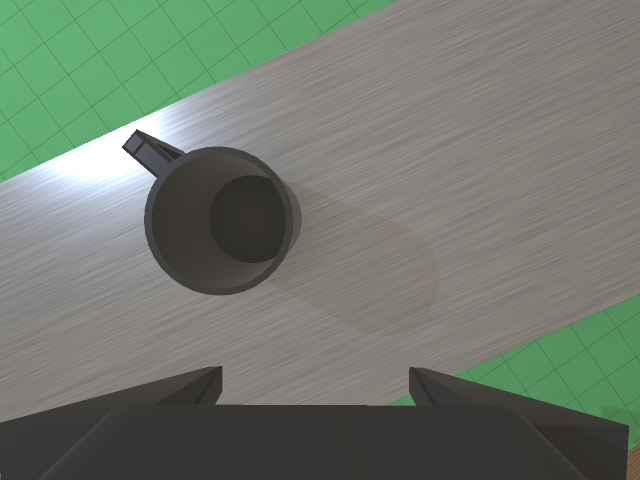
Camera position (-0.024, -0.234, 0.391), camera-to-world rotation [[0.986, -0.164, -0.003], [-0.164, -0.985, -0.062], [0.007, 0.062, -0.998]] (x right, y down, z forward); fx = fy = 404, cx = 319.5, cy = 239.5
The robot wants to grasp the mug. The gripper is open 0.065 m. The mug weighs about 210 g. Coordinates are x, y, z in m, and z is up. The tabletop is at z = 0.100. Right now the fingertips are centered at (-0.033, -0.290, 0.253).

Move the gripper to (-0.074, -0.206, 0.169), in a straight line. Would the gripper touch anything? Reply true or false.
true

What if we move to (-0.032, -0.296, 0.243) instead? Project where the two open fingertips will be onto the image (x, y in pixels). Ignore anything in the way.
(235, 382) and (408, 383)

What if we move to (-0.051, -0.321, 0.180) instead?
(231, 385) and (353, 386)
